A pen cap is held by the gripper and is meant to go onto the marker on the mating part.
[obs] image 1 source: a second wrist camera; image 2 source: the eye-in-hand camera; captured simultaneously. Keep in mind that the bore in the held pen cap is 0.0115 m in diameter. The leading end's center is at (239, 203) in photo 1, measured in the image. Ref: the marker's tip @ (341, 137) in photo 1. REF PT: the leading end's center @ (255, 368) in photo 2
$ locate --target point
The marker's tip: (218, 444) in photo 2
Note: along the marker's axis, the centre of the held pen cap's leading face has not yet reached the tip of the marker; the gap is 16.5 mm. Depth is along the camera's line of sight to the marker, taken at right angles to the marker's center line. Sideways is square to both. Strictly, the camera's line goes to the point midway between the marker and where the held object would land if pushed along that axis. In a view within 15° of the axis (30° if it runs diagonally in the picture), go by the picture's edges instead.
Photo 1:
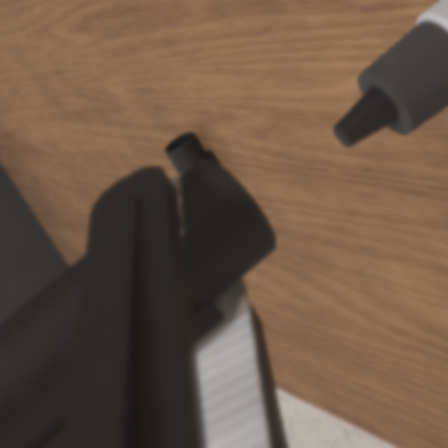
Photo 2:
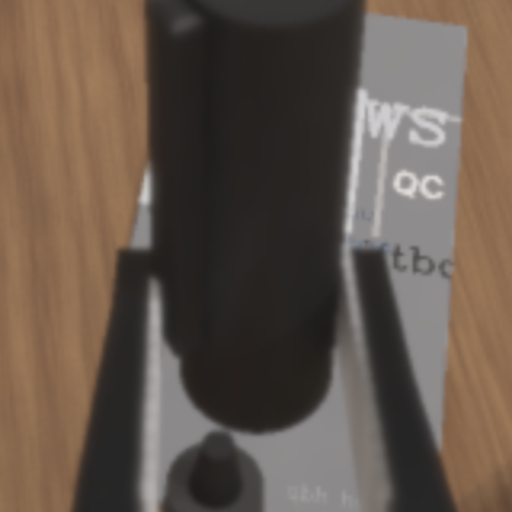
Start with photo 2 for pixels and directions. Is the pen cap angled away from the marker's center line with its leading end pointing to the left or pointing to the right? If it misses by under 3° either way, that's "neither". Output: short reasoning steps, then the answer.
Leading end at (255, 368)
30 mm back along its center line: (264, 150)
If it were straight, that would be at (278, 150)
The difference has a component of 14.1 px to the left
At about 12.92 px/mm, that's 14.1 / 12.92 = 1.1 mm
Its tail end leans asin(1.1 / 30) = 2° that way, so its leading end points to the right
So: neither
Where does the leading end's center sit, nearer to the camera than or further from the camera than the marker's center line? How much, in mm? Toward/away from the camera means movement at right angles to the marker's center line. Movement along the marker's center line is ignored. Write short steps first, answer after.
Photo 2: leading end at (255, 368), marker at (218, 444)
Photo 1: leading end at (239, 203), marker at (341, 137)
Let g be the gap along the axis, d the offset away from photo 2's camera, and s the offset to the right in photo 2
s ≈ 2.7 mm
In photo 2 it looks 6.8 mm out along the axis: 0.52 g + 0.86 d - 0.01 s = 6.8
In photo 1 it looks 14.4 mm out along the axis: 0.94 g + 0.3 d - 0.18 s = 14.4
Solving: g = 16.5 mm, d = -2.0 mm
So: 2.0 mm nearer
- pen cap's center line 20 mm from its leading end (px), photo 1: (109, 311)
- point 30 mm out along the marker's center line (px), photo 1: (153, 284)
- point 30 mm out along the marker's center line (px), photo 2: (235, 254)
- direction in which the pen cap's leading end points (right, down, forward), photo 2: [0.00, 0.73, 0.68]
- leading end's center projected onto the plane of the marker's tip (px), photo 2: (245, 466)
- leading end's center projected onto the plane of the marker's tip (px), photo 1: (341, 123)
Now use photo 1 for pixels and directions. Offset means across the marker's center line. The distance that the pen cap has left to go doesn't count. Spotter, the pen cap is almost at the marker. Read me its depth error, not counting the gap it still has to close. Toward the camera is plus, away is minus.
+3.1 mm
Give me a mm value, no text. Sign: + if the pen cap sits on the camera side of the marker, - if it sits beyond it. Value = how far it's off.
3.1
